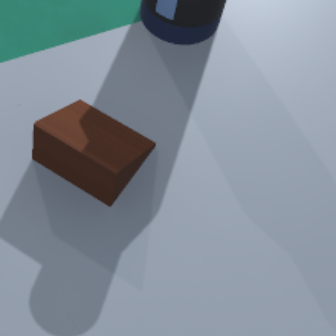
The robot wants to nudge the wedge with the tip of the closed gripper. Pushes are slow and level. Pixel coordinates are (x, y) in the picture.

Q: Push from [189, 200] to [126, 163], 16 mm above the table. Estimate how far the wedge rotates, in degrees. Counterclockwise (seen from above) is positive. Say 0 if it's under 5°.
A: 0
